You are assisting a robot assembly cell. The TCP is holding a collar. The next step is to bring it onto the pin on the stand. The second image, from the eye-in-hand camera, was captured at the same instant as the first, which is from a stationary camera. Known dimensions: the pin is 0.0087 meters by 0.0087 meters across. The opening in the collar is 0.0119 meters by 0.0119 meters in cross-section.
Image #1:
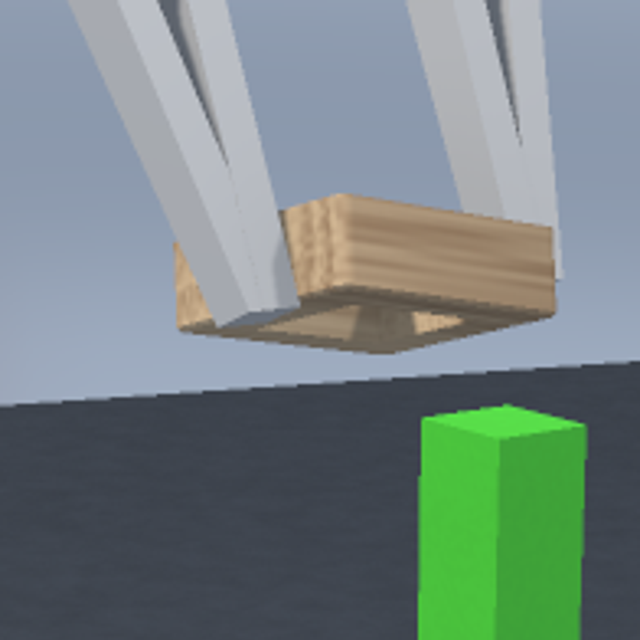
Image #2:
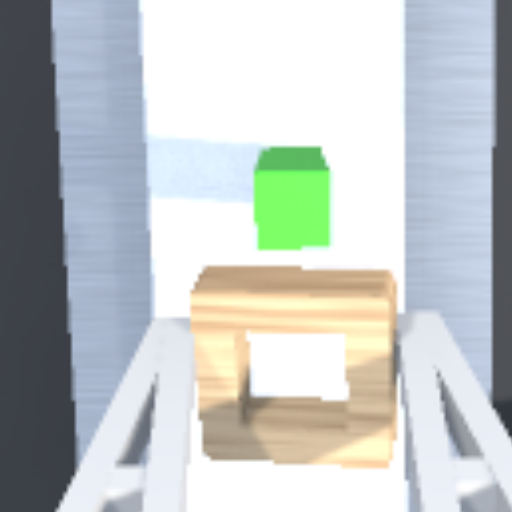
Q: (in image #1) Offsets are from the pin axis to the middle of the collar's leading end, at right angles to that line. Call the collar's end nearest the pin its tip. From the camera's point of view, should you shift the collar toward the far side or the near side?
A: The near side
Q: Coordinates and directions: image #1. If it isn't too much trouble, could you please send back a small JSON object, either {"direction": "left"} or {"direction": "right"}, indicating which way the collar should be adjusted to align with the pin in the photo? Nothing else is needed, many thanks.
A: {"direction": "right"}
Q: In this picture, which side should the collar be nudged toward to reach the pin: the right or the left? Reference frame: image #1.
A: It should be nudged toward the right.
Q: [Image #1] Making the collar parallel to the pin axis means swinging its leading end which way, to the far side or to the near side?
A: Far side
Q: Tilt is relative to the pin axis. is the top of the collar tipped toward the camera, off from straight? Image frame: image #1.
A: no
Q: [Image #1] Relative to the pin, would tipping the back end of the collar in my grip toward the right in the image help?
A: Yes
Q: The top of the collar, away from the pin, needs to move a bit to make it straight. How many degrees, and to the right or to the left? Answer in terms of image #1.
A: 3° to the right
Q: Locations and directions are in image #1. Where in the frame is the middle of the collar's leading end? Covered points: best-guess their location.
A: (367, 324)
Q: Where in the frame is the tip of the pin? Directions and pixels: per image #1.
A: (503, 421)
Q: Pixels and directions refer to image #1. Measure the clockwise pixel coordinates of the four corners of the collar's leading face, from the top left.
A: (171, 332), (345, 287), (562, 316), (386, 356)
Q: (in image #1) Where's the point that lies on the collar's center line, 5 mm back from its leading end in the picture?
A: (364, 259)
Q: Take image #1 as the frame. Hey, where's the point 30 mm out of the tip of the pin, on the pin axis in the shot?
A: (513, 1)
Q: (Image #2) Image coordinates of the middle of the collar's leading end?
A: (301, 351)
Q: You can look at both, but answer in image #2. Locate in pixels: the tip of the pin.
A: (292, 211)
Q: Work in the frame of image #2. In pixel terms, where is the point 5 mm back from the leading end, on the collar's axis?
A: (294, 374)
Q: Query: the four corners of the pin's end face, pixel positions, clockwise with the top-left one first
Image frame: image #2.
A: (253, 173), (330, 171), (331, 248), (255, 250)
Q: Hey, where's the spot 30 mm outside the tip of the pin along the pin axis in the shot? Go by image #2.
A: (294, 245)
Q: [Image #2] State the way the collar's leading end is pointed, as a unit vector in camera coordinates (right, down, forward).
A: [0.20, -0.49, 0.85]
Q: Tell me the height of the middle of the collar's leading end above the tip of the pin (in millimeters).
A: 5 mm
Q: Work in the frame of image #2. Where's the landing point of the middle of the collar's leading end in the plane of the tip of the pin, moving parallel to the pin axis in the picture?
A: (301, 342)
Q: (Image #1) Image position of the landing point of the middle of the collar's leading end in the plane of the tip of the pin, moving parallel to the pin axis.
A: (366, 388)
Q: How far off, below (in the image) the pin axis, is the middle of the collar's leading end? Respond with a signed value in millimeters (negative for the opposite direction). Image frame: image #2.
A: 15
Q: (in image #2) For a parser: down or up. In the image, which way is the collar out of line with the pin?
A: down
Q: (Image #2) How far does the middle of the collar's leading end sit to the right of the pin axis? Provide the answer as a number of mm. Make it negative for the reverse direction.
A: 1
